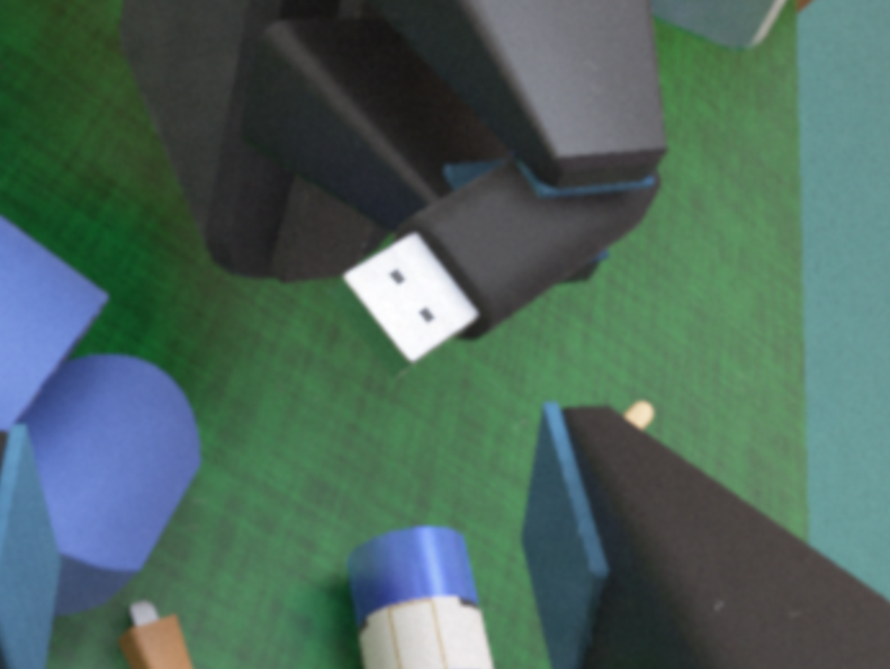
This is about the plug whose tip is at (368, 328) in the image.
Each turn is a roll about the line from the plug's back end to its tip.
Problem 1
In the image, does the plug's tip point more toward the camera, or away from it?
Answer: toward
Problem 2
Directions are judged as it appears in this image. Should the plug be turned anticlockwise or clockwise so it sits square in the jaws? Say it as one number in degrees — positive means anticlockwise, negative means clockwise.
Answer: 15.8
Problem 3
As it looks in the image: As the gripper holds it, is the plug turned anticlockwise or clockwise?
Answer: clockwise
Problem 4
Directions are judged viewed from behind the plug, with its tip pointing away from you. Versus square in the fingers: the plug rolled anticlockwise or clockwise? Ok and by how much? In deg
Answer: anticlockwise, 15.8°
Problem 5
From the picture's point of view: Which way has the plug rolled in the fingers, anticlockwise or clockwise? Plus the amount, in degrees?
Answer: clockwise, 15.8°
